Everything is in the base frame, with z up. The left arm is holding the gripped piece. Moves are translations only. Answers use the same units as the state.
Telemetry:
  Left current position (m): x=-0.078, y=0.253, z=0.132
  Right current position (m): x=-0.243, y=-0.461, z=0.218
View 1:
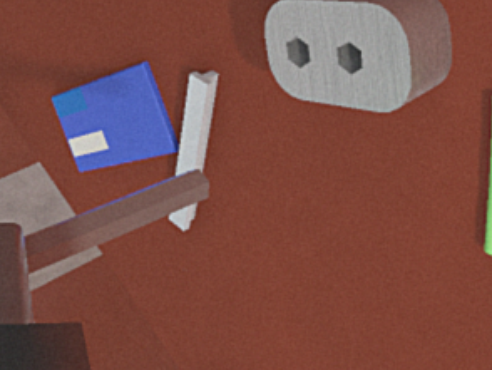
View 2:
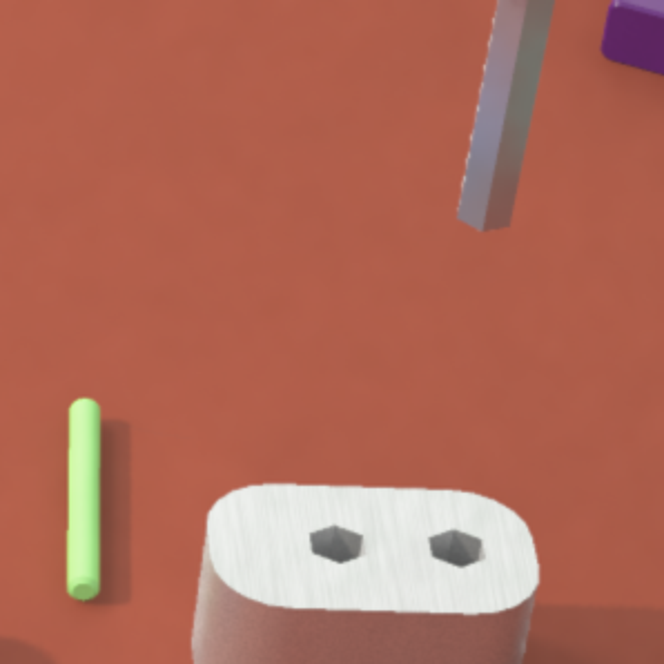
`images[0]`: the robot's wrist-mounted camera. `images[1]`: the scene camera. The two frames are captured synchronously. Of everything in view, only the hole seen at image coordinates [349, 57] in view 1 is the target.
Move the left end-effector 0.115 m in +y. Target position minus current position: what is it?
x=0.000, y=0.115, z=0.000
